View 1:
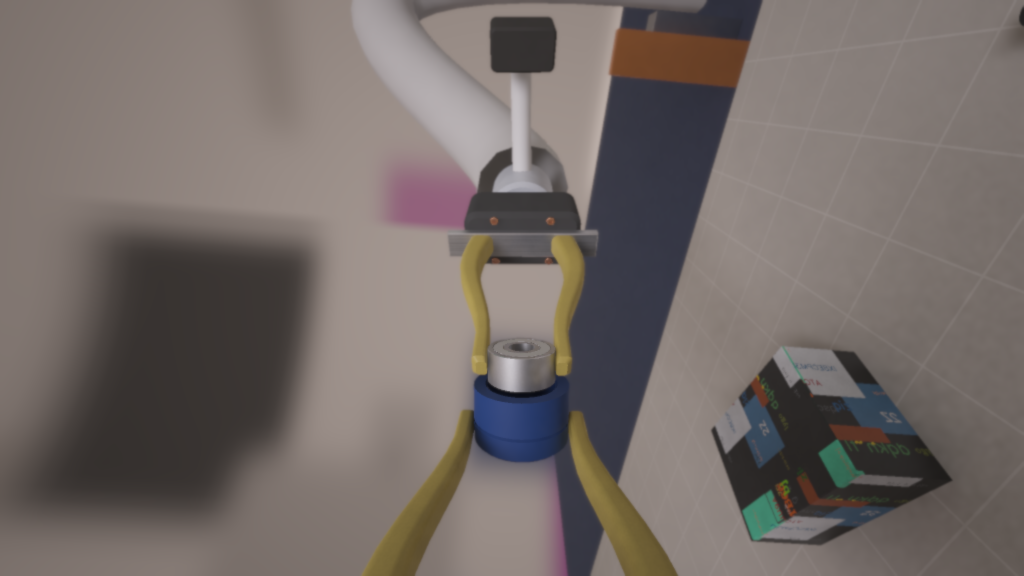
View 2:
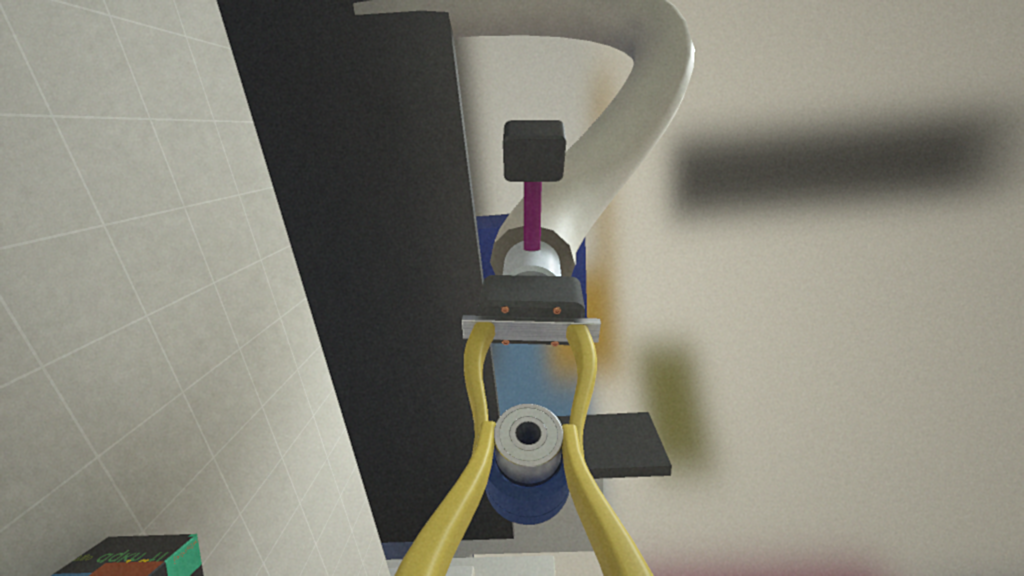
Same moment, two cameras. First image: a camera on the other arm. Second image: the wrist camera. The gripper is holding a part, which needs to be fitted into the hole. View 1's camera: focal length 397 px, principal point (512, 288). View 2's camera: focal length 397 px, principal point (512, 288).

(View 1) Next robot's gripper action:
It's lined up and straight, so push it straight in.
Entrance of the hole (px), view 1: (521, 382)
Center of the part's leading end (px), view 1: (521, 378)
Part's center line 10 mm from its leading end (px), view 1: (521, 354)
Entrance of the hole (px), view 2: (527, 452)
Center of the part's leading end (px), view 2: (528, 450)
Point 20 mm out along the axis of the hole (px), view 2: (528, 425)
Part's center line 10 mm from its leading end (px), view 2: (528, 437)
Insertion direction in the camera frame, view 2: [0.01, 0.78, 0.62]
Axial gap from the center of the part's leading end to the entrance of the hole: 2 mm
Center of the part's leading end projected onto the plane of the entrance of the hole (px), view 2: (527, 452)
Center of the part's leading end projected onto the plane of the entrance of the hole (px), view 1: (521, 382)
